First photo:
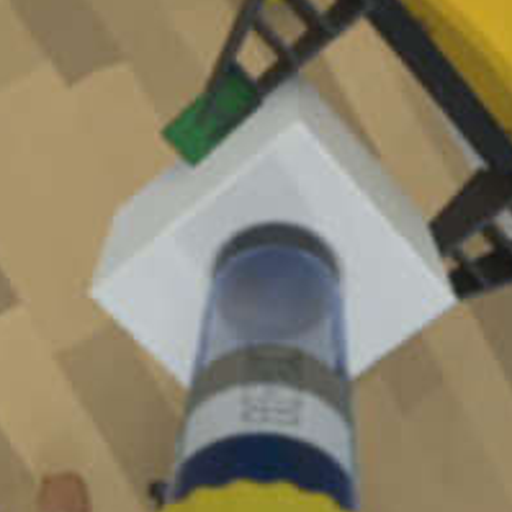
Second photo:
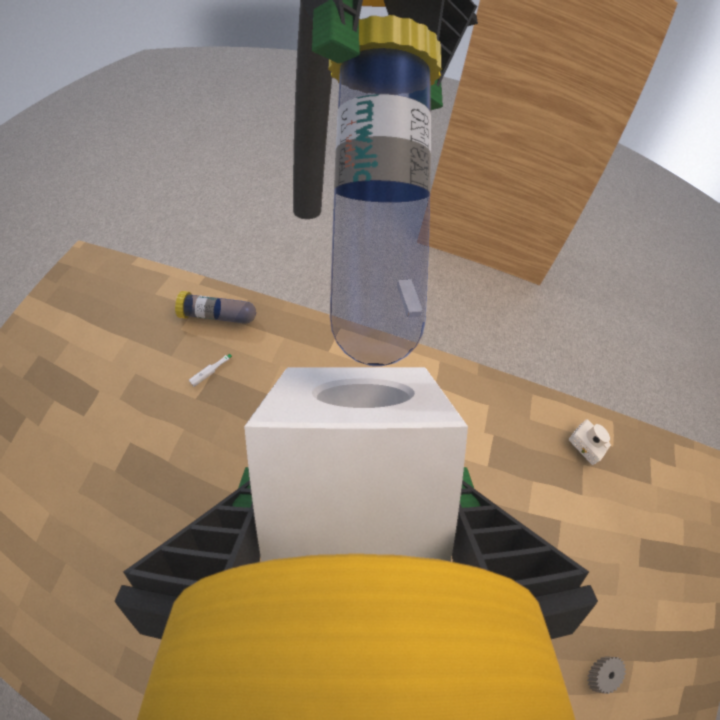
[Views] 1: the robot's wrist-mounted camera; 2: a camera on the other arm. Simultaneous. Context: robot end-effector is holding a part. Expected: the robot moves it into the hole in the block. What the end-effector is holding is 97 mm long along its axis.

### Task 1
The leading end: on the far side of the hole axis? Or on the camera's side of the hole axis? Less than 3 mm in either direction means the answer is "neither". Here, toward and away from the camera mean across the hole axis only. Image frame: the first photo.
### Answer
camera's side
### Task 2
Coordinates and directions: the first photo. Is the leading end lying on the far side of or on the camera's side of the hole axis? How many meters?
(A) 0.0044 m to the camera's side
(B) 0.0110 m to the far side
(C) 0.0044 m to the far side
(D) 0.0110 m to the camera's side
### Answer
A
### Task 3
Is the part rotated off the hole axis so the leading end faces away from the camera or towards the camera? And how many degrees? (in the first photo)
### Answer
away, 1°
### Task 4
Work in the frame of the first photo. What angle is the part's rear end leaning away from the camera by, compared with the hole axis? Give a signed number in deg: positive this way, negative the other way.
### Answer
-1
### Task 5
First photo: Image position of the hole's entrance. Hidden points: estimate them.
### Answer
(275, 286)
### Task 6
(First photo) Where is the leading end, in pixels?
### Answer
(275, 286)
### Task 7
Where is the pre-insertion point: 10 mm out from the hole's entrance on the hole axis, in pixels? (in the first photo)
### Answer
(276, 309)
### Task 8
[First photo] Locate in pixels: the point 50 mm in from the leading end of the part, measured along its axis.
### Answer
(267, 424)
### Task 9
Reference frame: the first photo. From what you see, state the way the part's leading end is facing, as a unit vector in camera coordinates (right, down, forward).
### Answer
[0.07, -0.38, 0.92]
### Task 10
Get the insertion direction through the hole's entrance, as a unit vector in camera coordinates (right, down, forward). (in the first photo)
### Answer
[0.03, -0.39, 0.92]
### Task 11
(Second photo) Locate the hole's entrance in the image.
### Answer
(363, 391)
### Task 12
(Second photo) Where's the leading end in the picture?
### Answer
(375, 364)
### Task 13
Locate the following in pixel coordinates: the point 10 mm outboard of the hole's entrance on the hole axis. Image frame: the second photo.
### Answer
(363, 357)
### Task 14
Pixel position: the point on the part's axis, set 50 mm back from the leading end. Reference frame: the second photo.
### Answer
(382, 186)
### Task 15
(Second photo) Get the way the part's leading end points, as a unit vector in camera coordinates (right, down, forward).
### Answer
[-0.03, 0.98, 0.18]
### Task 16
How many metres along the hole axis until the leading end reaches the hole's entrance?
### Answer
0.0086 m
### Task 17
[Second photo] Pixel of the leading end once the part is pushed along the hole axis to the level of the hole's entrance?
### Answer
(375, 394)
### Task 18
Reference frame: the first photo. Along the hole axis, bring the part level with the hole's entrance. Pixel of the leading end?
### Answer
(275, 267)
